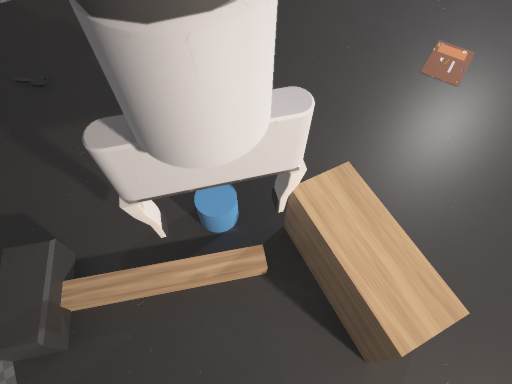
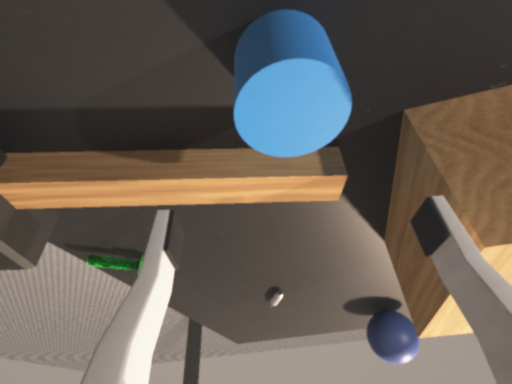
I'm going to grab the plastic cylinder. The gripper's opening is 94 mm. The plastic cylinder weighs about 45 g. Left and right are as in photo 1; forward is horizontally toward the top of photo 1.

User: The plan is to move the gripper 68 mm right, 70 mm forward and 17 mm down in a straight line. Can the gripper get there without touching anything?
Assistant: No
